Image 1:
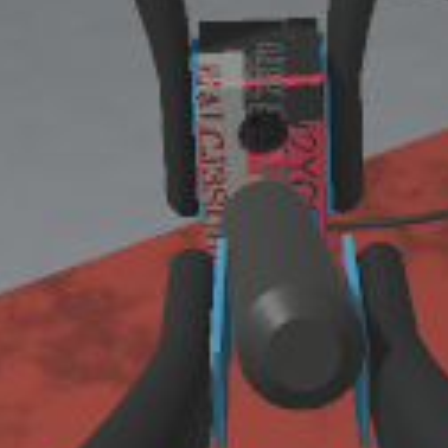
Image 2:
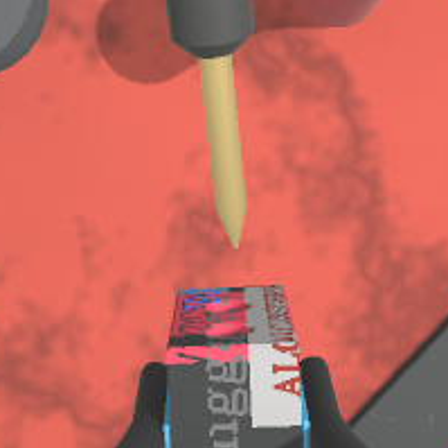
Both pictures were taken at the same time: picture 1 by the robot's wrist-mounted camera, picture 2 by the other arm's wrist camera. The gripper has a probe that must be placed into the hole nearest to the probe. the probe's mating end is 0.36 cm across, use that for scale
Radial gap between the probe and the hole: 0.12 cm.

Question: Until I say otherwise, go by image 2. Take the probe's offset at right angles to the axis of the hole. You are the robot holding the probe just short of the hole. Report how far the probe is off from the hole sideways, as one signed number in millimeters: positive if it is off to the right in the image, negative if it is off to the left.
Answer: +1.2 mm
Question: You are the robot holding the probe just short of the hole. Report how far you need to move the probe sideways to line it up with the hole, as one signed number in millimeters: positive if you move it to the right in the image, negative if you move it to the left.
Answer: -1.2 mm
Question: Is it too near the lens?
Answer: No
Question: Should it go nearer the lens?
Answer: Yes
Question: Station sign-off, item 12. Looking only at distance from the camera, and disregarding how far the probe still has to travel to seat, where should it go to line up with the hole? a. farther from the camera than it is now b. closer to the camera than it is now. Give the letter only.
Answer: b
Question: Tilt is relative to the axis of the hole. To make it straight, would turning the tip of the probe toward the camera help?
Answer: Yes
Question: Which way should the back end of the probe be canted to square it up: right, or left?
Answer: It should be canted right.
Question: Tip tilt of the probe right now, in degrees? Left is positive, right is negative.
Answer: -3°
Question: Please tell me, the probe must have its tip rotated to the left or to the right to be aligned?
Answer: To the left.
